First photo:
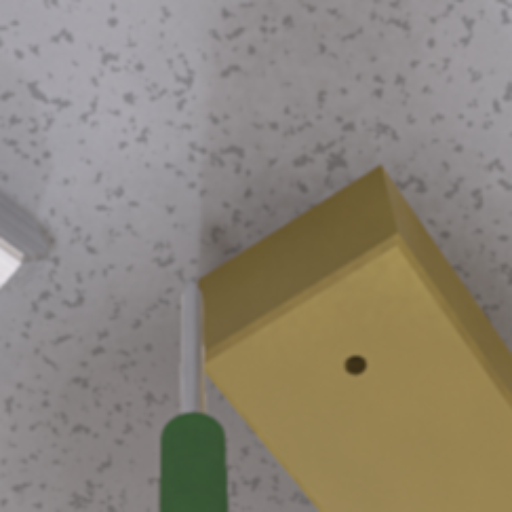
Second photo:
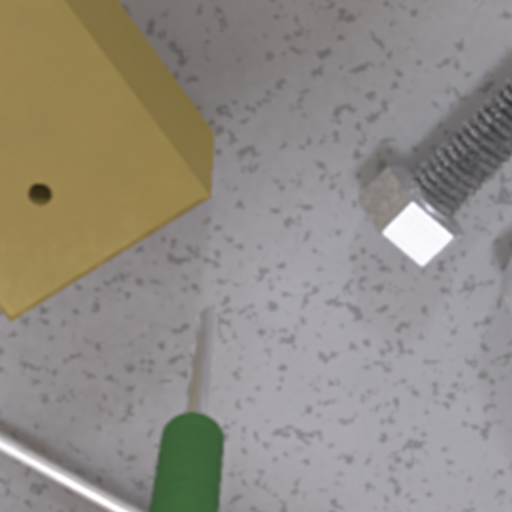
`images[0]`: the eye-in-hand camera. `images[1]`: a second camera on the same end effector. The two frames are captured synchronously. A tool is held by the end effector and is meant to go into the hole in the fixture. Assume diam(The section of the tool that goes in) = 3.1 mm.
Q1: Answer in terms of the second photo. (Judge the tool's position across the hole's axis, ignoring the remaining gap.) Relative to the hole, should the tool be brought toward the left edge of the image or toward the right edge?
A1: It should be brought toward the left edge.

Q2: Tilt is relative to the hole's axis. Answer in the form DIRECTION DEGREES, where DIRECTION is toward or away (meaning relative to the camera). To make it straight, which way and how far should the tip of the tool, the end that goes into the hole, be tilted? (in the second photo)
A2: toward 2

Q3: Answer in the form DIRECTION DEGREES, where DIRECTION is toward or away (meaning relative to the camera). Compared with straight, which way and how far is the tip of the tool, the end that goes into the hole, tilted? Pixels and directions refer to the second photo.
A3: away 2

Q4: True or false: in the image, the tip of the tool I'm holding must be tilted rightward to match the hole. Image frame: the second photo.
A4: False

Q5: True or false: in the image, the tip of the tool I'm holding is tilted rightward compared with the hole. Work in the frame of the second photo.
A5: True

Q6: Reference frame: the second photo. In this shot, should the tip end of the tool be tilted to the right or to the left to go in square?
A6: It should be tilted to the left.

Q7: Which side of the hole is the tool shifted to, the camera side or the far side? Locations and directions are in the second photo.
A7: The far side, 11.7 mm.

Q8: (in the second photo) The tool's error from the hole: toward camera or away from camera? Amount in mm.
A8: Away from camera, 11.7 mm.

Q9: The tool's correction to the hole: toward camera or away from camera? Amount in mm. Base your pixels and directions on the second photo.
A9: Toward camera, 11.7 mm.
